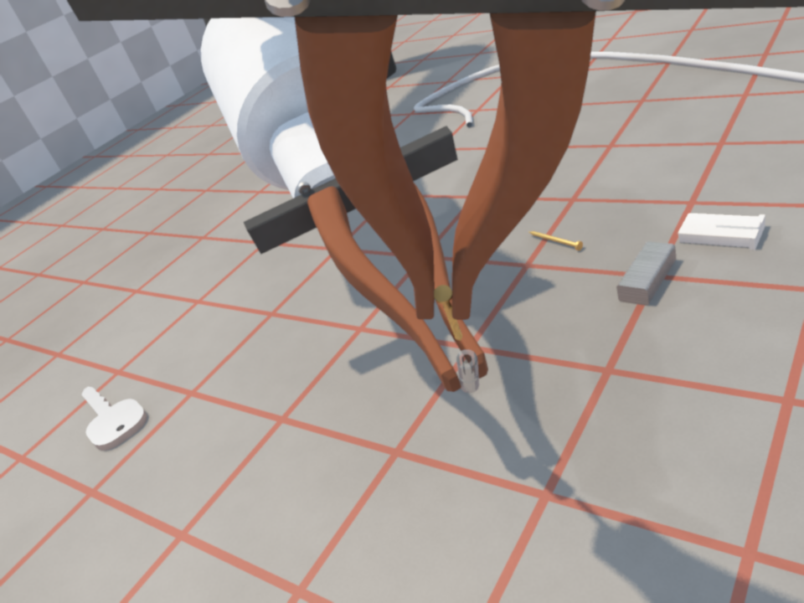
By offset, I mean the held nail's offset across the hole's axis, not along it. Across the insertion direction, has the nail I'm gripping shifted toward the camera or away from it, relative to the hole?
It has shifted away from the camera.
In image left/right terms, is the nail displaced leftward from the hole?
Yes
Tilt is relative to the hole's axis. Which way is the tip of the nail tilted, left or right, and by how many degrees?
Right, 5.0 degrees
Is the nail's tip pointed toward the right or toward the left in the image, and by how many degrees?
Toward the right, 5.0°
